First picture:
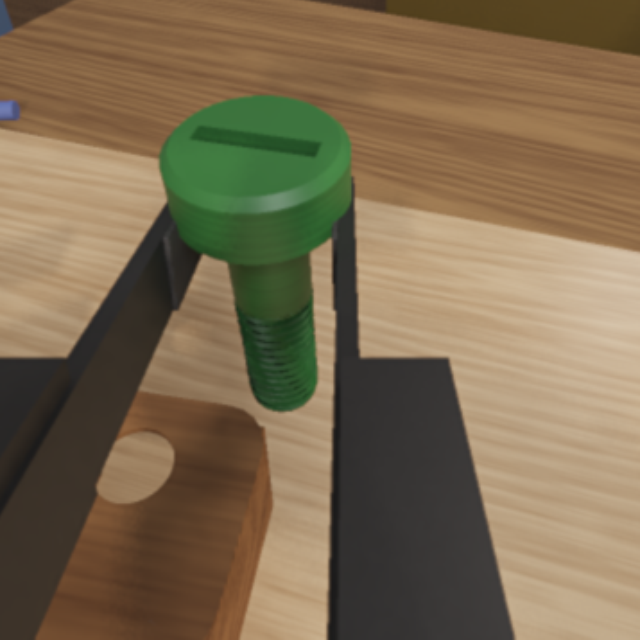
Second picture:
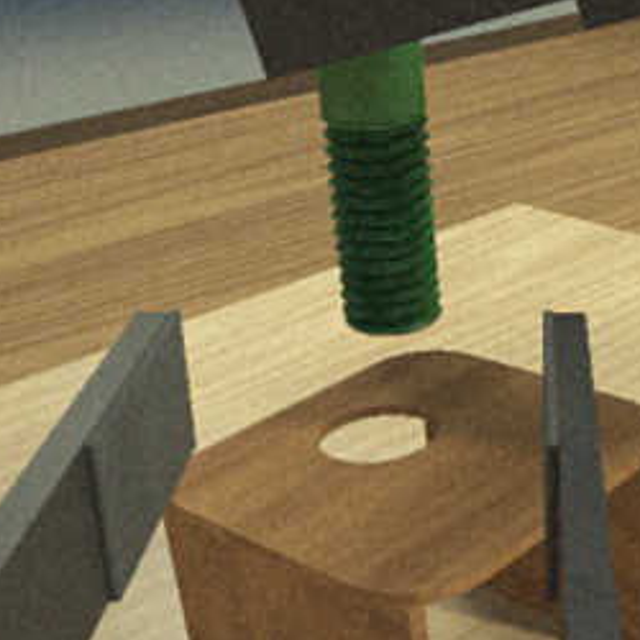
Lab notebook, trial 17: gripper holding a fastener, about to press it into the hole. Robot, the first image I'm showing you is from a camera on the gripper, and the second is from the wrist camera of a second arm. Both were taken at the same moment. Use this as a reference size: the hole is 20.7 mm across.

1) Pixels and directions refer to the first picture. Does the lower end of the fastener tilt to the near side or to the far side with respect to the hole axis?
Far side
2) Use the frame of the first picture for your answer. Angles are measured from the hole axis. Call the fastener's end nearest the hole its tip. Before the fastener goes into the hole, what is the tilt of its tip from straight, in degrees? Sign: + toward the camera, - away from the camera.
-1.9°
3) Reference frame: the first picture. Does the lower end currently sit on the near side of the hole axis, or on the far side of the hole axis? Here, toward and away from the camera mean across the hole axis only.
Far side
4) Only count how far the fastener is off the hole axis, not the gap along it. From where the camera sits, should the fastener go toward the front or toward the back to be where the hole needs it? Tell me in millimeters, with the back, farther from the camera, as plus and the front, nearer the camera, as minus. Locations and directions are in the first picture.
-9 mm
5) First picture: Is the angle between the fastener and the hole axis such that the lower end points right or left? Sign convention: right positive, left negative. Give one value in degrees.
2.0
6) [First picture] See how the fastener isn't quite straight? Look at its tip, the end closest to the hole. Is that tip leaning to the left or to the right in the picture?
Right
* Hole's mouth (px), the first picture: (133, 463)
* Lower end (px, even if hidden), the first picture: (284, 383)
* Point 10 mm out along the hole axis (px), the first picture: (125, 443)
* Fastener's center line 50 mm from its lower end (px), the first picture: (270, 264)
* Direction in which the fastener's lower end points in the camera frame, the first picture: [0.00, 0.75, 0.67]
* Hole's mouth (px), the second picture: (378, 432)
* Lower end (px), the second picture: (393, 317)
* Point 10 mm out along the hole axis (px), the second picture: (371, 378)
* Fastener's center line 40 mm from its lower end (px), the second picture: (374, 119)
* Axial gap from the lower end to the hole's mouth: 3 mm
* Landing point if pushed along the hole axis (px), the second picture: (394, 329)
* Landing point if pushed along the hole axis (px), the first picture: (284, 388)
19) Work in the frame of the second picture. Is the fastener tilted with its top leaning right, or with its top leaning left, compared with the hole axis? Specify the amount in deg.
Right, 1.2°
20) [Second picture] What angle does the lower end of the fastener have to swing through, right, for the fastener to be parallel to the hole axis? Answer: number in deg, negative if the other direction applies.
1.2
